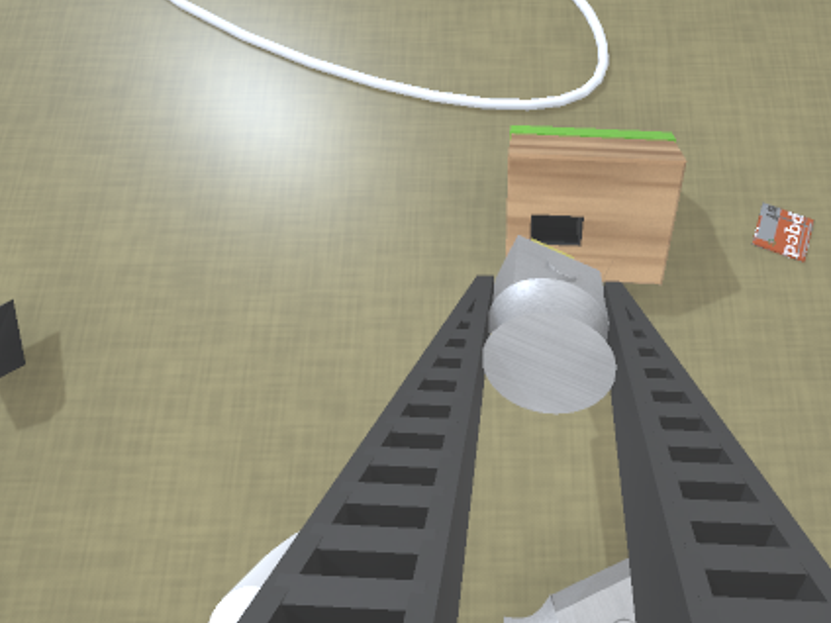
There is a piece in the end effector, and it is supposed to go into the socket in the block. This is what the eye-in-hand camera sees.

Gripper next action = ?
Tilt the piece's back end 5 degrees away from the camera, pivoting on its leading end. Roll it 23 degrees counterclockwise, as seen from its back end. Shift the piece 3.1 mm right. Then push it straight in.

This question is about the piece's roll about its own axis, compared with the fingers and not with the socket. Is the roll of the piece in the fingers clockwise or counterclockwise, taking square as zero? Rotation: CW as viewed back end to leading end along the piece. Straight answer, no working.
Clockwise

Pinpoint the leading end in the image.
(546, 257)

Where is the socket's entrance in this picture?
(556, 230)

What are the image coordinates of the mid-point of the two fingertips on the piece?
(548, 291)

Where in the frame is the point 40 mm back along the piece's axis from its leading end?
(548, 339)

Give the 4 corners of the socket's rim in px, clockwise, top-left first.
(533, 216), (581, 218), (578, 244), (532, 242)

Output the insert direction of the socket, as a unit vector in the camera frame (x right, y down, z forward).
[0.03, -0.51, 0.86]

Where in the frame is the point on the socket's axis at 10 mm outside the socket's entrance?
(557, 246)

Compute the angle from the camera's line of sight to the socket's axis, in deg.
29 degrees

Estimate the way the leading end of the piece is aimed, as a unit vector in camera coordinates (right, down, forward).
[0.03, -0.42, 0.91]

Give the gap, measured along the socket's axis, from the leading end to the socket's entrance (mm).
16.0 mm
